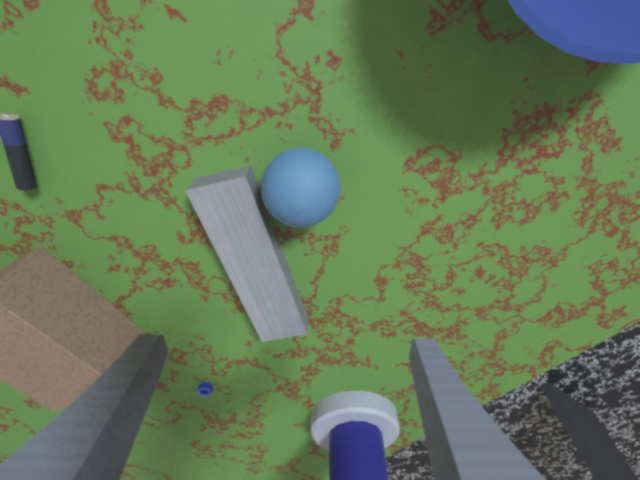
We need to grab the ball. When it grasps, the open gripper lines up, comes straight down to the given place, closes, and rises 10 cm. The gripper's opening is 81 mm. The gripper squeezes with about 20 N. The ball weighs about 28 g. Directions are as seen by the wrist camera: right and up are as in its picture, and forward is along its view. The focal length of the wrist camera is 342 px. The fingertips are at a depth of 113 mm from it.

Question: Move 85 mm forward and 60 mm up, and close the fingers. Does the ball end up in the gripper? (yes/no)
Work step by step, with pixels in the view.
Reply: Open fingertips: (231, 194) and (371, 196)
Their height above the table: 21 mm
Way in: clear.
The fingers overlap it by 24 mm from their tips.
Width at the pads: 43 mm
Once gripped, the pads press on it head-on.
Weight: about 28 g
Center of mass: (300, 188), 5 mm horizontally from the middle of where it's gripped
The pads can hold that.
Answer: yes
